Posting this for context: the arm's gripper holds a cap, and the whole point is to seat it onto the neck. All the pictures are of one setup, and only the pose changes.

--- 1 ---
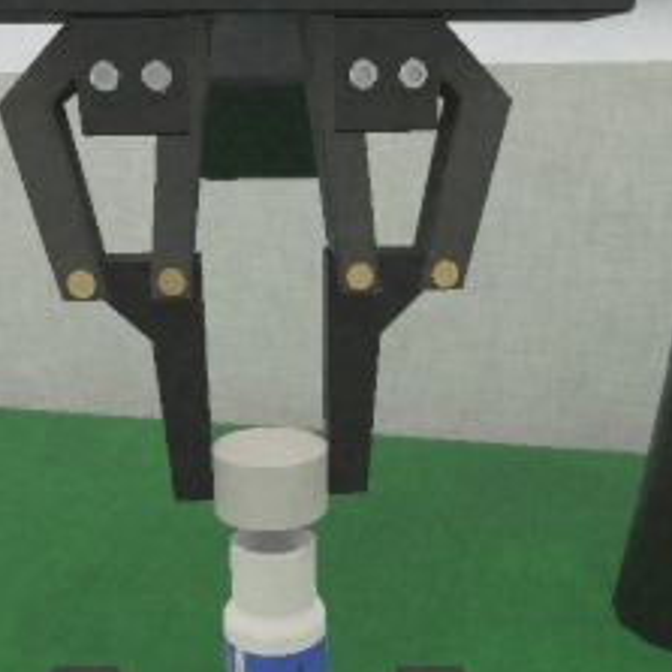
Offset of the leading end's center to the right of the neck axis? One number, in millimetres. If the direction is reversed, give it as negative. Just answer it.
0.0
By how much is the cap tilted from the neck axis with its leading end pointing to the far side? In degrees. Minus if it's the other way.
0
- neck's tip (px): (272, 537)
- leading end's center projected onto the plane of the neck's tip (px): (272, 537)
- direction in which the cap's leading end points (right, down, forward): [0.01, 0.92, 0.39]

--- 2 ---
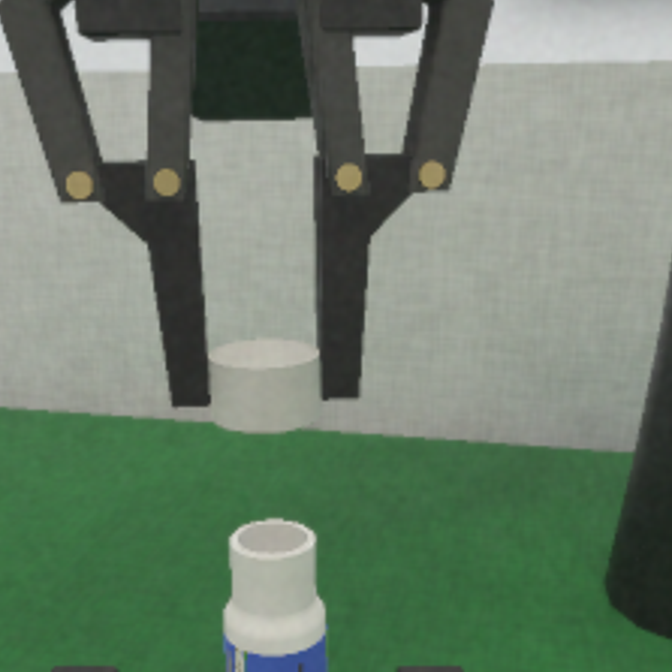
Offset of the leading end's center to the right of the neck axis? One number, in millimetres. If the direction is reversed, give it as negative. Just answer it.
-0.5
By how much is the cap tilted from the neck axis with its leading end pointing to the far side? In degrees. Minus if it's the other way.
0
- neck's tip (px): (272, 537)
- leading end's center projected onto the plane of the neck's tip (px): (269, 513)
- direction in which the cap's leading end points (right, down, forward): [0.02, 0.92, 0.40]

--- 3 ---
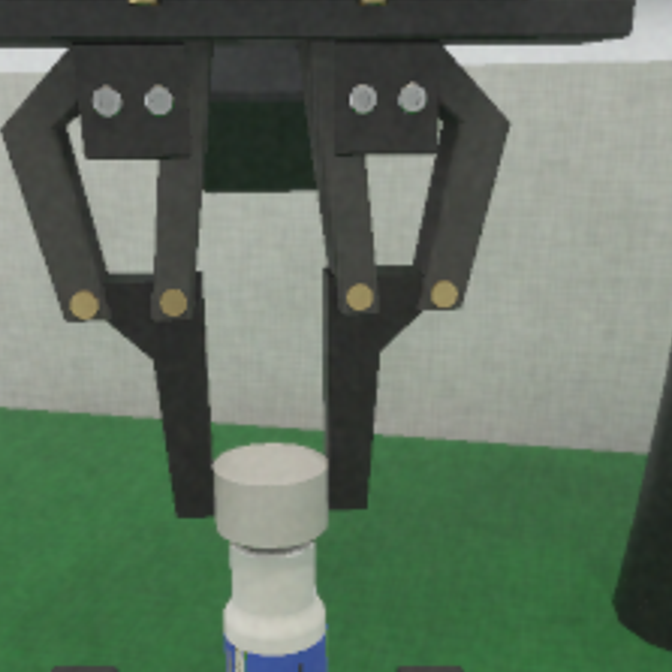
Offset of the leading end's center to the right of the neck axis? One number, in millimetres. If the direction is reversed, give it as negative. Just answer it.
0.0
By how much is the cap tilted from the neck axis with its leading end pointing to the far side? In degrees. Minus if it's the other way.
0
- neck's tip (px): (272, 537)
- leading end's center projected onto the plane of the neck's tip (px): (272, 537)
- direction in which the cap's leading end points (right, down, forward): [0.01, 0.92, 0.40]

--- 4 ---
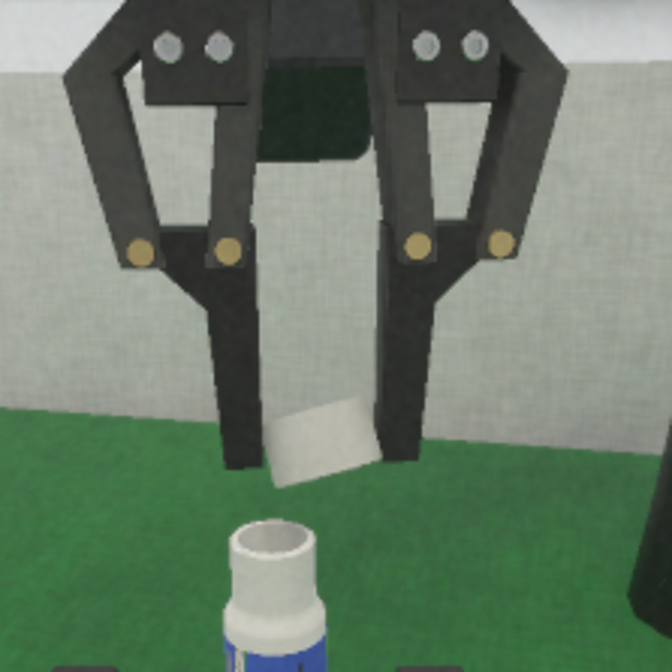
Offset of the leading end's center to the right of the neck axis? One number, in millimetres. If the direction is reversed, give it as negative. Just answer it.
11.5
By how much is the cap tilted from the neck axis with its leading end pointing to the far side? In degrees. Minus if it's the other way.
-21
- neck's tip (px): (272, 537)
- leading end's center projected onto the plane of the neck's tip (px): (329, 526)
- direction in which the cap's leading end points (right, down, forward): [0.27, 0.96, 0.04]

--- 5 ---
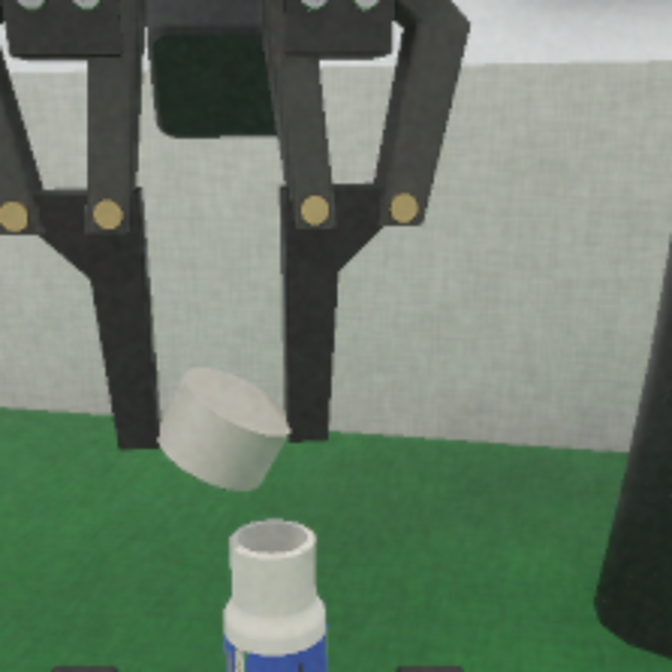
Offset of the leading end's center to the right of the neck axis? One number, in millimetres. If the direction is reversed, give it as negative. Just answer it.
-11.6
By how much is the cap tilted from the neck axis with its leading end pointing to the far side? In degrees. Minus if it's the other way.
7
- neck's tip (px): (272, 537)
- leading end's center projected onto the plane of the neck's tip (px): (214, 541)
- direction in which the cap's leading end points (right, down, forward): [-0.47, 0.78, 0.40]

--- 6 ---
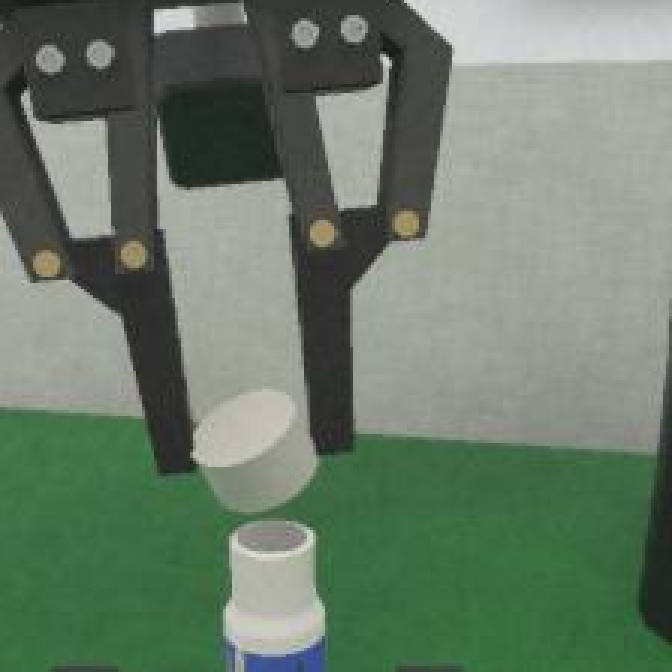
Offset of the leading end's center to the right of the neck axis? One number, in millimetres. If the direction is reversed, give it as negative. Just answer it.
-0.5
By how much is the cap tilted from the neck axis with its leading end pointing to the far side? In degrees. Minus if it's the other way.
17
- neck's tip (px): (272, 537)
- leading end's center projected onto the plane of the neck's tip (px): (269, 524)
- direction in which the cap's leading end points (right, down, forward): [0.37, 0.69, 0.62]
